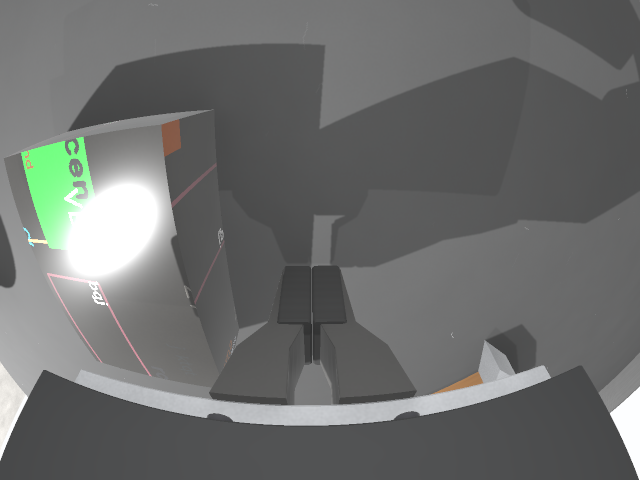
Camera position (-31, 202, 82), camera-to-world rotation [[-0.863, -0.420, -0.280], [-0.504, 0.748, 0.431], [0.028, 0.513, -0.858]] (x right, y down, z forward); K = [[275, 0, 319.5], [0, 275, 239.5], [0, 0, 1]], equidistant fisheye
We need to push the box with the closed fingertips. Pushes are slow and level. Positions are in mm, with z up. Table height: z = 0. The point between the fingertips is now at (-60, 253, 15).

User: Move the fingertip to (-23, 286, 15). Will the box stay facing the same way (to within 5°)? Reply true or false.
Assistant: false
